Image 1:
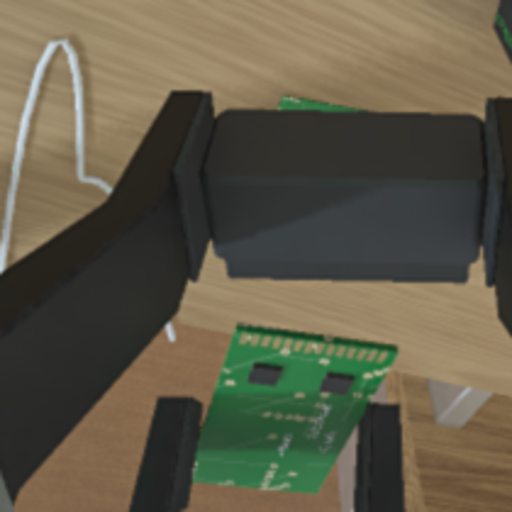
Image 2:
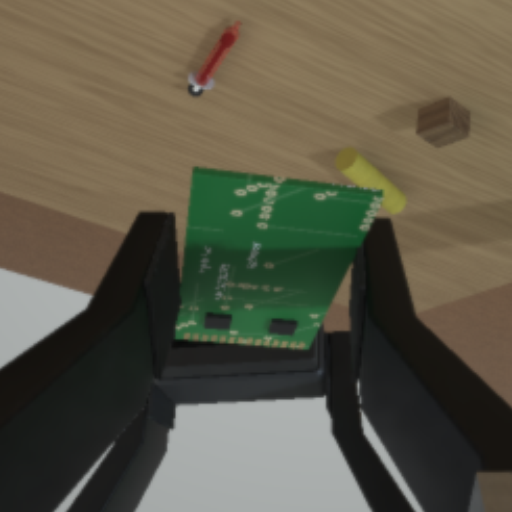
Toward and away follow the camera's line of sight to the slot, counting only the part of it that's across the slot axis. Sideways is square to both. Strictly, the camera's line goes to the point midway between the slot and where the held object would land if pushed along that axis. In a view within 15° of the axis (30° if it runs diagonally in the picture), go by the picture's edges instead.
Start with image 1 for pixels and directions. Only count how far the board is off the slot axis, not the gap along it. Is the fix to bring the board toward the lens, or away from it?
Away from the lens, 6 mm.

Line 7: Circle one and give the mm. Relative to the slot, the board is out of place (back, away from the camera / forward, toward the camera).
Forward, toward the camera, 6 mm

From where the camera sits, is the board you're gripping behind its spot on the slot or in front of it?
In front

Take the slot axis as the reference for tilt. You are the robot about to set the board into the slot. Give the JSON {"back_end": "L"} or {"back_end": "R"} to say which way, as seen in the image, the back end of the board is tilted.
{"back_end": "L"}

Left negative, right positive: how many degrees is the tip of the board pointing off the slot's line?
15.7°

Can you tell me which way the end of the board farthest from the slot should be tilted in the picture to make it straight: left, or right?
Right

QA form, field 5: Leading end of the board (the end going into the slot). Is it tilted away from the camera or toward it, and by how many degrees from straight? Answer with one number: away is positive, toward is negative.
-3.9°

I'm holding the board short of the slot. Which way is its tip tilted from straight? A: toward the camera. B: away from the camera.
A

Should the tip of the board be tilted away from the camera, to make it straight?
Yes

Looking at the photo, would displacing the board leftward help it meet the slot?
No

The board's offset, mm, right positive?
-7 mm
